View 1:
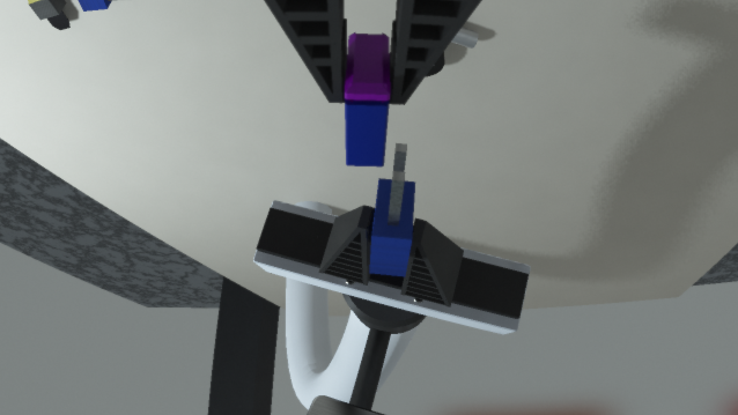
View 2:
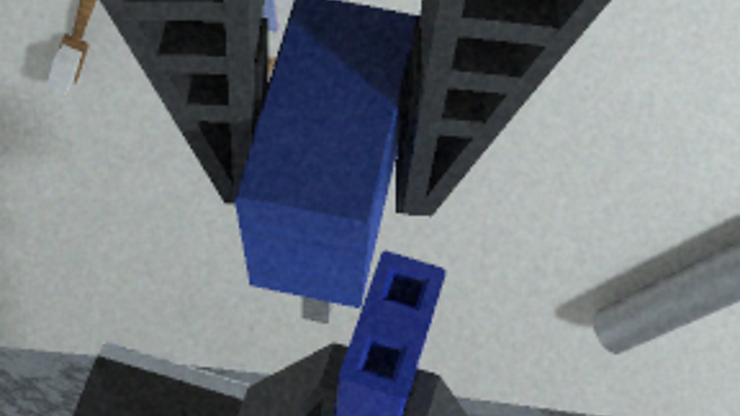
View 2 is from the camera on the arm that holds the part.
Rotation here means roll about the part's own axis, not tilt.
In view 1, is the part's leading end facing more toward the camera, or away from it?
Toward
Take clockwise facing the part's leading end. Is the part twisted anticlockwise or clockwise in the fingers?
Anticlockwise
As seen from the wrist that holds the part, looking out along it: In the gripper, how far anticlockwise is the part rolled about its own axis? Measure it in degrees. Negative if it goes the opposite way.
-10
